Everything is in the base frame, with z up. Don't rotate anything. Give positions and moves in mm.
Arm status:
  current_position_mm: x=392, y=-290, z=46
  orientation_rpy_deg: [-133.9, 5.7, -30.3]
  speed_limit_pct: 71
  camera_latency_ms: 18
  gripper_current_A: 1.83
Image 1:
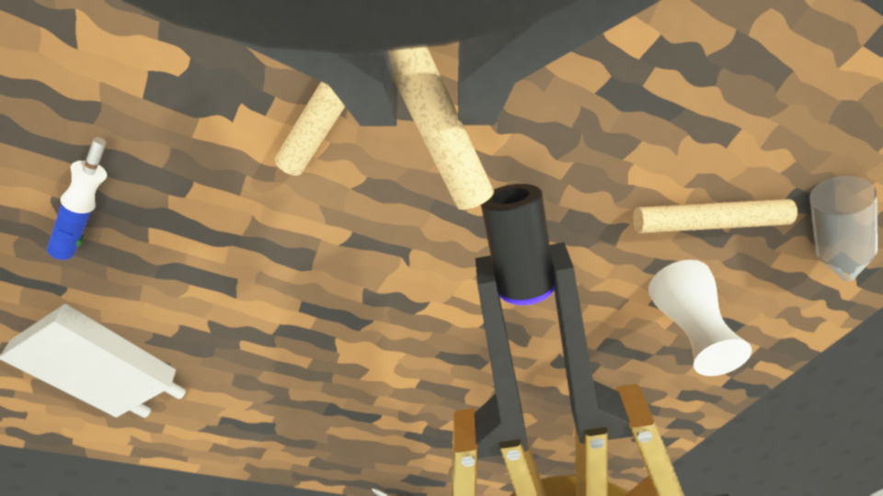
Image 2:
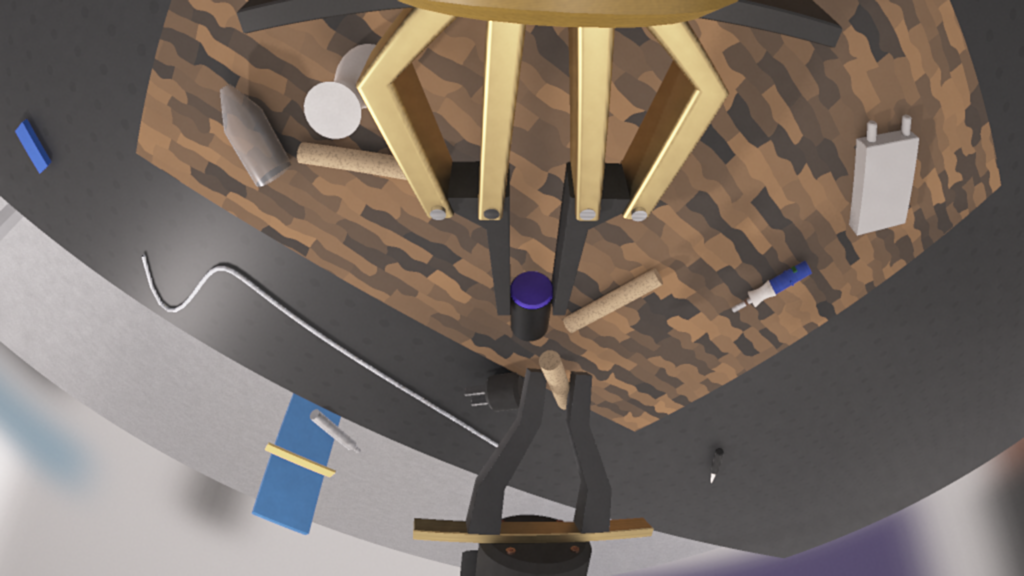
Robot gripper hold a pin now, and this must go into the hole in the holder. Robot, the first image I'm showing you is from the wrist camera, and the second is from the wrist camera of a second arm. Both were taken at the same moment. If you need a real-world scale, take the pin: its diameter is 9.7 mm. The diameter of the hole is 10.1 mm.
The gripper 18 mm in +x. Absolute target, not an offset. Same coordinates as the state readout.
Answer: x=410, y=-290, z=46
